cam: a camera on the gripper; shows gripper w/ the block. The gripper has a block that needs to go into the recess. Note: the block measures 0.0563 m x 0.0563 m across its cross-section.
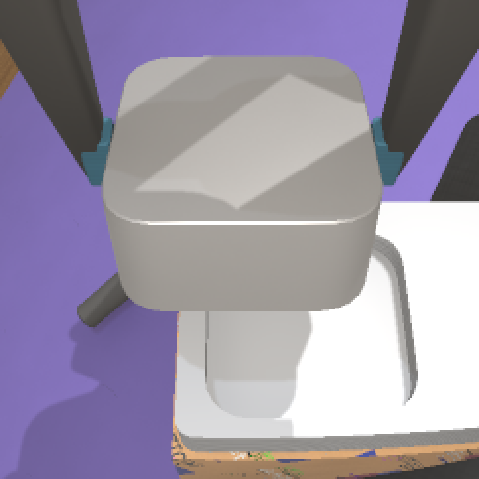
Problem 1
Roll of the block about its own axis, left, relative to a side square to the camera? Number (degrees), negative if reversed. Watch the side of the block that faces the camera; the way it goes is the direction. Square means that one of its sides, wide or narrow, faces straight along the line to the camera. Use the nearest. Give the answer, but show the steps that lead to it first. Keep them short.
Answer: Across its leading end, its midline runs from x=129, y=218 to x=356, y=217
Square to the camera, that would run from x=129, y=219 to x=356, y=217
So it's rolled about 0°
Final answer: 0
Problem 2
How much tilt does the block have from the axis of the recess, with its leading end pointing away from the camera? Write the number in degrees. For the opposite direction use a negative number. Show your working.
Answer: If it were straight, the block would be seen about 34° from end-on
It's seen about 43° from end-on
Its back end leans 43 - 34 = 9° away from the camera, so its leading end points towards the camera
Final answer: -9
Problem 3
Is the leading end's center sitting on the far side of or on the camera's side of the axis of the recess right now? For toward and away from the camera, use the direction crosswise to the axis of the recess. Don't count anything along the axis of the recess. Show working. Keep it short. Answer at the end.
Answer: Leading end at x=243, y=218, recess at x=309, y=318
Gap along the axis ≈ 32.5 mm
Pushed straight in, it lands at x=243, y=281
Its miss has a component of 30.7 px away from the camera
Scale that way ≈ 3.14 px/mm
Offset = 30.7 / 3.14 = 9.8 mm
Final answer: far side
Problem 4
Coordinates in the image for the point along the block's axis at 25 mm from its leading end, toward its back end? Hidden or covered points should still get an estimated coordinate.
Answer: x=242, y=141
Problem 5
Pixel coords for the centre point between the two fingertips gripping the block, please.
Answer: x=242, y=173
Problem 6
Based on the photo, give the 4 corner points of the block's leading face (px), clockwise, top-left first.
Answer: x=141, y=144, x=344, y=143, x=370, y=310, x=115, y=311
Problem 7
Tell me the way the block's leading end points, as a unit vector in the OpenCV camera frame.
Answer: [0.01, 0.72, 0.70]
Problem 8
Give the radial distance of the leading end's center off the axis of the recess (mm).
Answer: 22.0 mm
